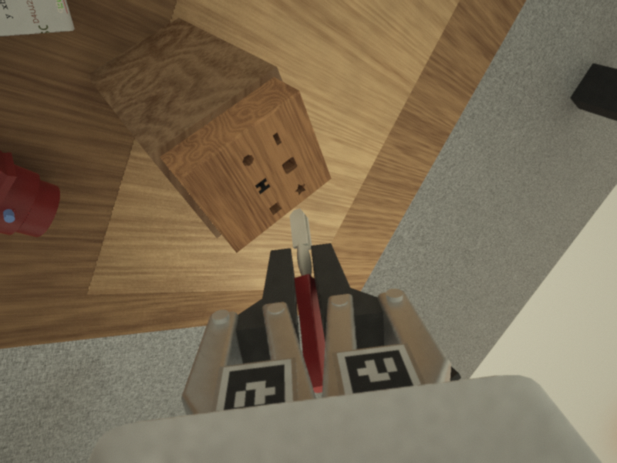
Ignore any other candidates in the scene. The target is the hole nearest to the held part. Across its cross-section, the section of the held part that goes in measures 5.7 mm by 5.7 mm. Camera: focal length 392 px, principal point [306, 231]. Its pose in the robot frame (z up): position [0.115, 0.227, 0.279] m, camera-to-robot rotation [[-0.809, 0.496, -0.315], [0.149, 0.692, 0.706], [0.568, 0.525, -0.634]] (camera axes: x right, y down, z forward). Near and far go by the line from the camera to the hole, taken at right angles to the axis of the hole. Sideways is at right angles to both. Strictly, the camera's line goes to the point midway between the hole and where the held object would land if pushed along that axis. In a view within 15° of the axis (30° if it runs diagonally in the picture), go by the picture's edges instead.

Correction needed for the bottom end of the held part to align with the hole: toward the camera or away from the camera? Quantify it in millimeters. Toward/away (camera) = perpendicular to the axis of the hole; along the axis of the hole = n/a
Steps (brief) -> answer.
Tip at [298, 210], hole at [262, 186]
Gap along the axis ≈ 29.9 mm
Pushed straight in, it lands at [261, 178]
Its miss has a component of 6.3 px toward the camera
Scale that way ≈ 1.68 px/mm
Offset = 6.3 / 1.68 = 3.8 mm
Answer: away, 3.8 mm
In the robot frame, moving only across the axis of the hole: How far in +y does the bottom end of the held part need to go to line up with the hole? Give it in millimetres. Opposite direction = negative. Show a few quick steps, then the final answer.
Move down in the image ≈ 2.2 mm, along [0.90, 0.43, 0.00]
Move away from the camera ≈ 3.7 mm, along [-0.43, 0.90, 0.00]
y: 2.2 × 0.43 + 3.7 × 0.9 = 4.3 mm
Answer: 4.3
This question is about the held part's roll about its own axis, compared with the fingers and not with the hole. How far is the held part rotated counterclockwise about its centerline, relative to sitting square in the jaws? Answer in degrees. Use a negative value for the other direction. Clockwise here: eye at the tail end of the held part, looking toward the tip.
20
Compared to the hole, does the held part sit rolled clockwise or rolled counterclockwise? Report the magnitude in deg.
counterclockwise, 8°
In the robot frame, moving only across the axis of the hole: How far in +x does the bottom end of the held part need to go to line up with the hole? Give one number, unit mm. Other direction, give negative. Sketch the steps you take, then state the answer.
Move down in the image ≈ 2.2 mm, along [0.90, 0.43, 0.00]
Move away from the camera ≈ 3.7 mm, along [-0.43, 0.90, 0.00]
x: 2.2 × 0.9 + 3.7 × -0.43 = 0.4 mm
Answer: 0.4
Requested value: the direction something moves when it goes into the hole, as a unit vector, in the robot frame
[0.00, 0.00, -1.00]
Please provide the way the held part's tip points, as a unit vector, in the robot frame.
[-0.49, -0.25, -0.83]
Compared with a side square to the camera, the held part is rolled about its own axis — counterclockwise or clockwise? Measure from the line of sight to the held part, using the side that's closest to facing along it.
counterclockwise
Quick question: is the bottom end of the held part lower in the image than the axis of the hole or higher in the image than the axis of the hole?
higher
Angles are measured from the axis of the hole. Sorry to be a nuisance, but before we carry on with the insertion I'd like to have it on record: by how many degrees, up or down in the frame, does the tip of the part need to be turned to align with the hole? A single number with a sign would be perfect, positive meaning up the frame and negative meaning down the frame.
-33°
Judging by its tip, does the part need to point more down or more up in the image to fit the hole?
down
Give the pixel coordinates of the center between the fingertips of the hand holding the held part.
[302, 261]
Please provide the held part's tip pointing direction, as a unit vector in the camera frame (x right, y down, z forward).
[-0.11, -0.85, 0.51]
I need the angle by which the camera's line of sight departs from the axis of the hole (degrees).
42°
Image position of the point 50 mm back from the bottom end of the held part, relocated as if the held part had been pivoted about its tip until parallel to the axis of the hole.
[384, 287]
